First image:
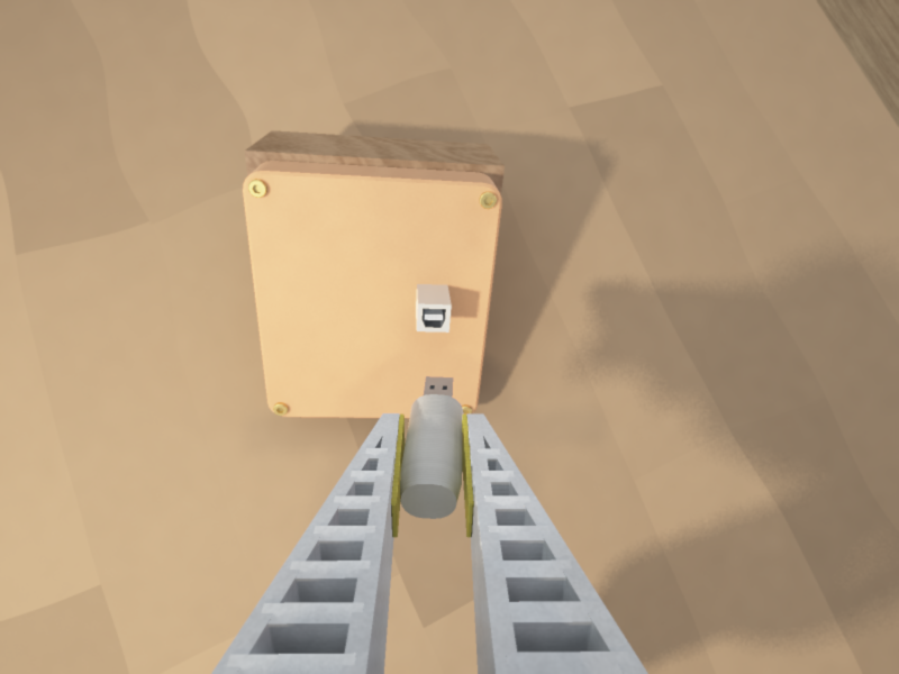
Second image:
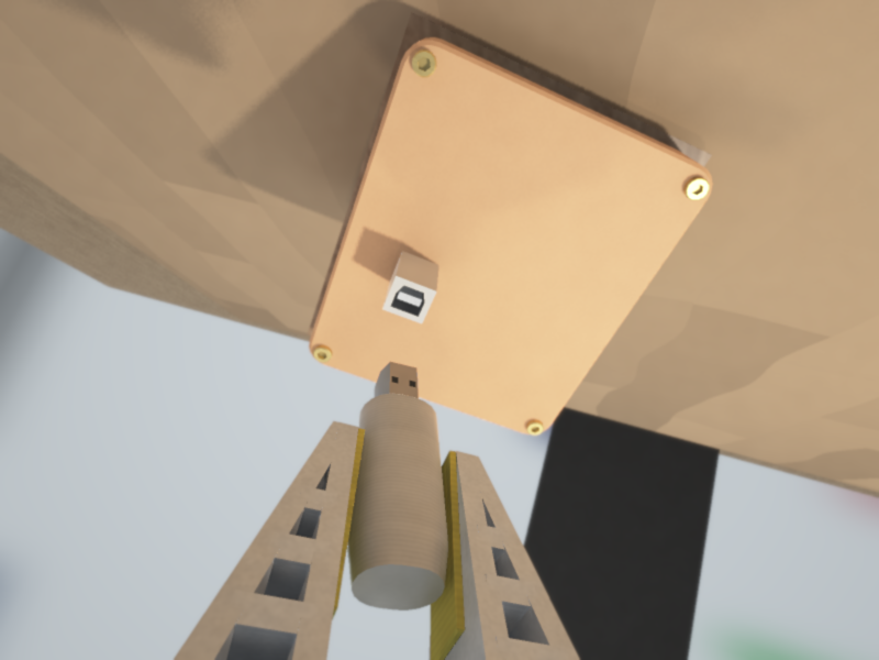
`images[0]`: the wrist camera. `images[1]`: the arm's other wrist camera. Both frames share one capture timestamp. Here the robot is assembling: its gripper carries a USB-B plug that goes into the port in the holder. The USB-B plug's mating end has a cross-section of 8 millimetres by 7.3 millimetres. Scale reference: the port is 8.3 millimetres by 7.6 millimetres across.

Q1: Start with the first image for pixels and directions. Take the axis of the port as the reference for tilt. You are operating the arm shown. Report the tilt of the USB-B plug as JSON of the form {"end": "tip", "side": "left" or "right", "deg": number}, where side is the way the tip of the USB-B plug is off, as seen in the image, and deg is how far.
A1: {"end": "tip", "side": "right", "deg": 6}

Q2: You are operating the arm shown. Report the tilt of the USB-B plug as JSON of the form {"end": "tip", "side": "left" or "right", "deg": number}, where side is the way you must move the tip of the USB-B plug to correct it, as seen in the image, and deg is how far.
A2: {"end": "tip", "side": "left", "deg": 6}

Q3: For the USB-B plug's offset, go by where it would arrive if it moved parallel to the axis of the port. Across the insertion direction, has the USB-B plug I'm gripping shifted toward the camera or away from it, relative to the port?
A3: It has shifted away from the camera.

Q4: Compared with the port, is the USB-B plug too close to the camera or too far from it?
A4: Too far

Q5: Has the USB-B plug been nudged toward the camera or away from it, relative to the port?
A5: Away from it
